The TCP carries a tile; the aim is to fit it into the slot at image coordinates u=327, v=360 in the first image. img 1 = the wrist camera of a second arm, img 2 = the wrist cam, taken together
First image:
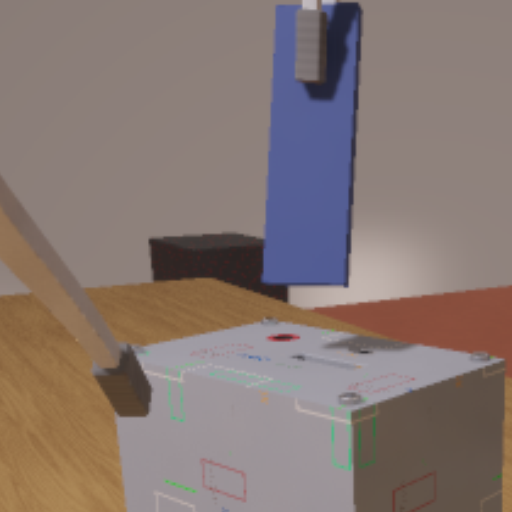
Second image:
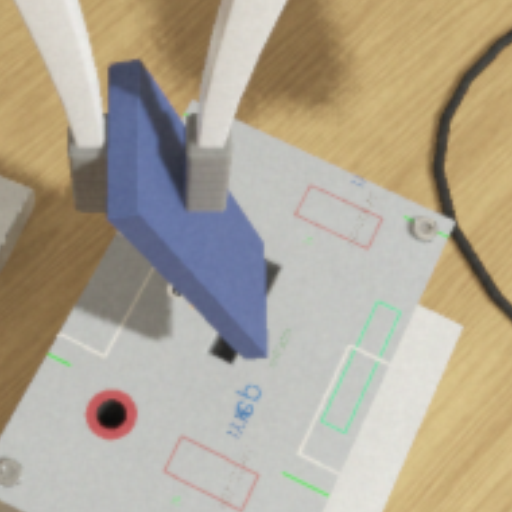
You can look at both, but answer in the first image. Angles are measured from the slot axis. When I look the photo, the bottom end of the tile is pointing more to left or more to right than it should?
left

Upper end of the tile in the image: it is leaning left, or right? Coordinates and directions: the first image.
right

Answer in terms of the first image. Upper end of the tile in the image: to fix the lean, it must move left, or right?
left

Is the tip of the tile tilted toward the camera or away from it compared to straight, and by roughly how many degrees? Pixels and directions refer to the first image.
Toward the camera, 17.6°

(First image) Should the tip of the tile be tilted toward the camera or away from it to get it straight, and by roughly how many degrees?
Away from the camera, 17.6°

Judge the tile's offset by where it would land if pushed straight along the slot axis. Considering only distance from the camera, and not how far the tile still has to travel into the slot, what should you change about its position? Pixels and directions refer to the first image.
Move it closer to the camera

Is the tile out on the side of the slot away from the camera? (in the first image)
Yes

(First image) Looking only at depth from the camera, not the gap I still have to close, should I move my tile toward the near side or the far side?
Toward the near side.

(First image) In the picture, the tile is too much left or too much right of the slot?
Too much left
